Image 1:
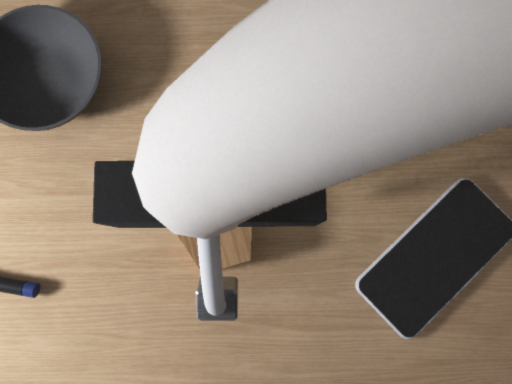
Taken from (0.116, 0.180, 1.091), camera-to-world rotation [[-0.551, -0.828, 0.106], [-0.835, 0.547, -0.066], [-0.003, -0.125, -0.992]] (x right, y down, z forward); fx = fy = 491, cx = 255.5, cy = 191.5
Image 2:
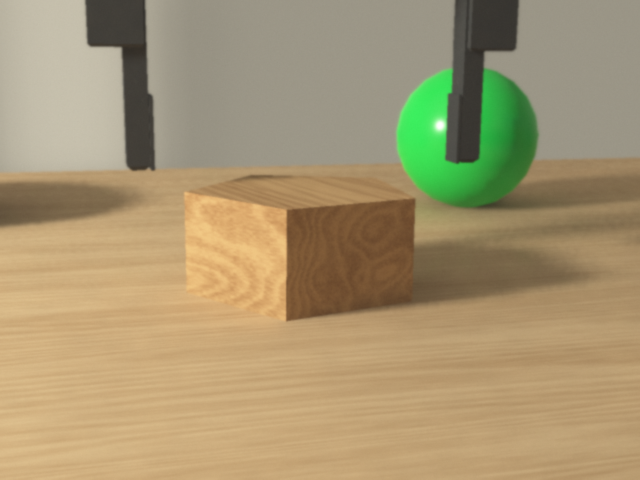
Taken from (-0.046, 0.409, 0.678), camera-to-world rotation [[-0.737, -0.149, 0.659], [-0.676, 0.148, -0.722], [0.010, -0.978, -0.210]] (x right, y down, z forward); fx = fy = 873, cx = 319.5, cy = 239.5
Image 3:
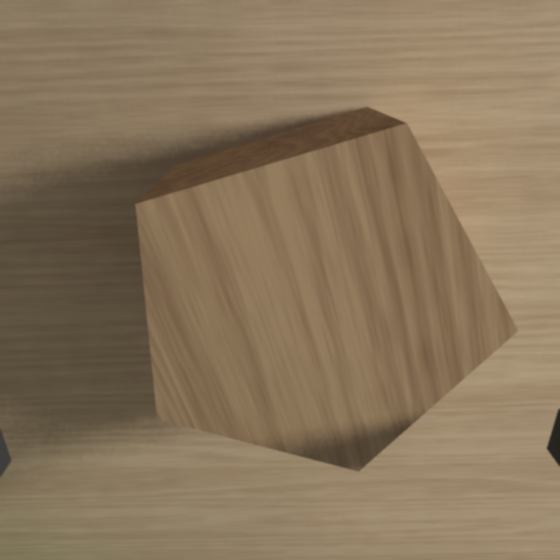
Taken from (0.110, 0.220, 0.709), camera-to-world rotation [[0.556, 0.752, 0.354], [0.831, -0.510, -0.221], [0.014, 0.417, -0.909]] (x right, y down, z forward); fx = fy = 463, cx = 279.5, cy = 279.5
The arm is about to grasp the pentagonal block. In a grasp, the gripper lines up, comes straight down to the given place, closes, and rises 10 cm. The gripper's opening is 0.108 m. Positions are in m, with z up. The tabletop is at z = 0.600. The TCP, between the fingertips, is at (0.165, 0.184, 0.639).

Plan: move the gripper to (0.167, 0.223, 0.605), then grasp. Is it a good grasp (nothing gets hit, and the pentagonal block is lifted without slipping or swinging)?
No.
